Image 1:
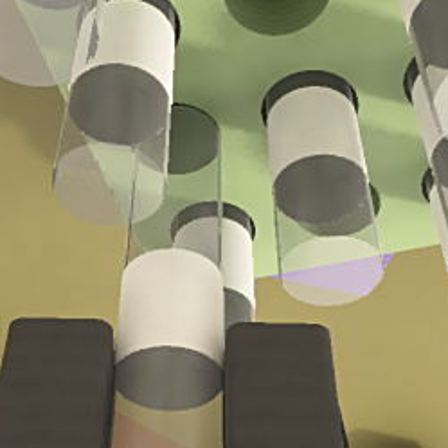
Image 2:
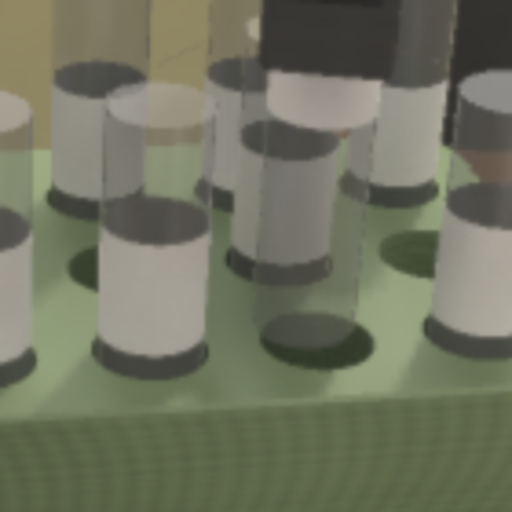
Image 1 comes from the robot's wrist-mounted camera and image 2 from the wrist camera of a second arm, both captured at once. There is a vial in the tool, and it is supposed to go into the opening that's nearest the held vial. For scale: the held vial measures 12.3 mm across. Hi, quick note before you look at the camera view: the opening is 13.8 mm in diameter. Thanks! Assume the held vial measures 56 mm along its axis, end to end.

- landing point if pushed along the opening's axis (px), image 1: (179, 130)
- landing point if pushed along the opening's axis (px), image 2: (301, 336)
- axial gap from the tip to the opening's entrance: 1.5 mm
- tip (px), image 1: (178, 136)
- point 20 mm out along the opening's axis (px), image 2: (332, 187)
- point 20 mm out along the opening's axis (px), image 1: (170, 238)
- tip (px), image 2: (302, 325)

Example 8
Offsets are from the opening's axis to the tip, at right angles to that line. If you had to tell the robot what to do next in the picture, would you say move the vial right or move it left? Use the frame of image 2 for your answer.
I'd say move it right.

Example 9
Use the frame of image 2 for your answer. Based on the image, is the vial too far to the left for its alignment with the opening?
Yes
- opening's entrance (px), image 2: (317, 340)
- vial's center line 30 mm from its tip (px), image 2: (324, 88)
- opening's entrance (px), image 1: (174, 140)
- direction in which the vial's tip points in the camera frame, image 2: [-0.05, 0.83, 0.56]
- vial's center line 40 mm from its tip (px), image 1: (169, 366)
